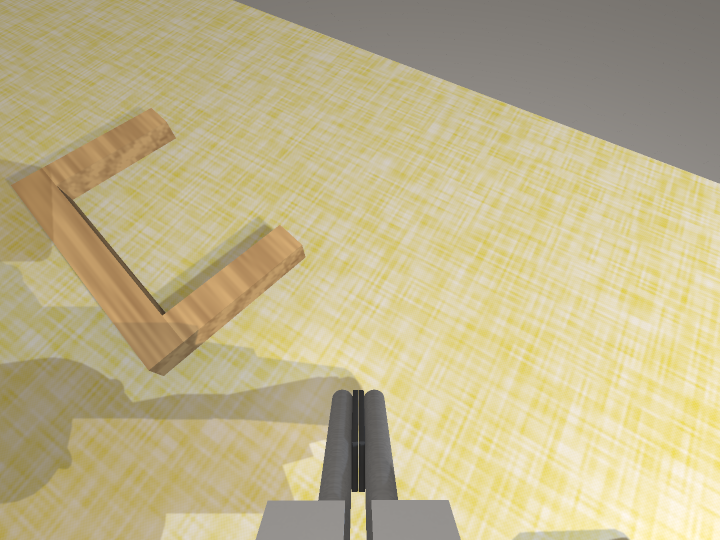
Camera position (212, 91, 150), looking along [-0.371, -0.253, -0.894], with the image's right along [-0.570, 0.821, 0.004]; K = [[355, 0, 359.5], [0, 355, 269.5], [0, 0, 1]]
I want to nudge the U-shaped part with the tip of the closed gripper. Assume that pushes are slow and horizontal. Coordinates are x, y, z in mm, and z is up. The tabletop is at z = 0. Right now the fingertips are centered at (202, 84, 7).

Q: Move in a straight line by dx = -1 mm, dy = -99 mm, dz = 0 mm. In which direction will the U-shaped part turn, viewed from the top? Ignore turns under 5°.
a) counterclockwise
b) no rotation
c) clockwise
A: b

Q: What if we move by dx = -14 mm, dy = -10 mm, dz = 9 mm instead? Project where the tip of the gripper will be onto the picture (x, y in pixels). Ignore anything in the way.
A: (357, 358)

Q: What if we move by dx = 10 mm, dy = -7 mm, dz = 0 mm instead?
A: (328, 422)

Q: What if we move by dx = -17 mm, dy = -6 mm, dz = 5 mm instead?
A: (370, 361)

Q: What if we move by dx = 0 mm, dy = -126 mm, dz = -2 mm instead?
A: (140, 247)
